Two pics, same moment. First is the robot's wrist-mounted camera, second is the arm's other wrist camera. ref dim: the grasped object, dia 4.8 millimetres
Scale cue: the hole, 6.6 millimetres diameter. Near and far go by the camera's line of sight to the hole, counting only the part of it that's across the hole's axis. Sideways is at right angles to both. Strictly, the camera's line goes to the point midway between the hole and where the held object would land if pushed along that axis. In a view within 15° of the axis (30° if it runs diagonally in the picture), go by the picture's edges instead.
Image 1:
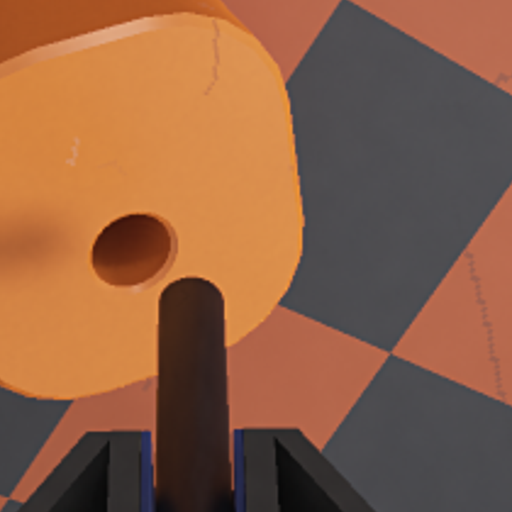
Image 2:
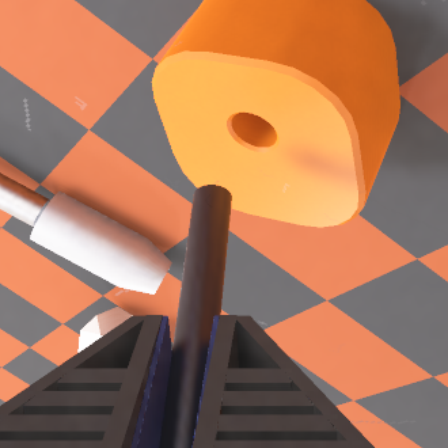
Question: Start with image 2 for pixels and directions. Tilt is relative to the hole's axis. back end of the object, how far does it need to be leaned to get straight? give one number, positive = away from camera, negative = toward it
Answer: +8°
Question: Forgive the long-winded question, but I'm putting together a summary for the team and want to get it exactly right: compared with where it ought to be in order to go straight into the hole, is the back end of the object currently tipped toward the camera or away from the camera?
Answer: Toward
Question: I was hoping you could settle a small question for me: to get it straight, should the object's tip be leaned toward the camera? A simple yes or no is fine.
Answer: Yes
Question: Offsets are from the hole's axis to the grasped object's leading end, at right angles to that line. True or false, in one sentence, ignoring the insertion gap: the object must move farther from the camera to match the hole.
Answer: False, it must not move farther from the camera.
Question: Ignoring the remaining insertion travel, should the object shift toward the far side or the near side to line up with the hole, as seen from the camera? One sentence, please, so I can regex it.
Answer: It should shift toward the near side.
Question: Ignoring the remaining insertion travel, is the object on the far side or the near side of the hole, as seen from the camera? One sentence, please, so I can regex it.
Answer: It is on the far side.
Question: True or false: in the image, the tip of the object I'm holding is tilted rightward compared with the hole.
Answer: False
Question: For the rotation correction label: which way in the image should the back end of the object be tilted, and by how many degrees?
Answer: Left, 18°
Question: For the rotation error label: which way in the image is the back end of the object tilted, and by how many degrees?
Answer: Right, 18°
